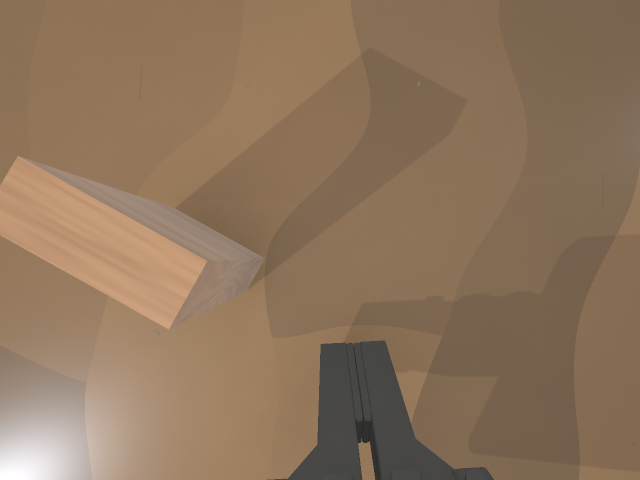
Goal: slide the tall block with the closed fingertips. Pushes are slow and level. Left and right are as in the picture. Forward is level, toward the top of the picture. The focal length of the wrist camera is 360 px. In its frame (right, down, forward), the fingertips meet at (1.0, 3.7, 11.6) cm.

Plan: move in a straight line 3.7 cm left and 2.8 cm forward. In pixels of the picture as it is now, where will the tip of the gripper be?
(238, 268)

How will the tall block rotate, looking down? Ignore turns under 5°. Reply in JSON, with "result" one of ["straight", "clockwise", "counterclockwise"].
{"result": "straight"}
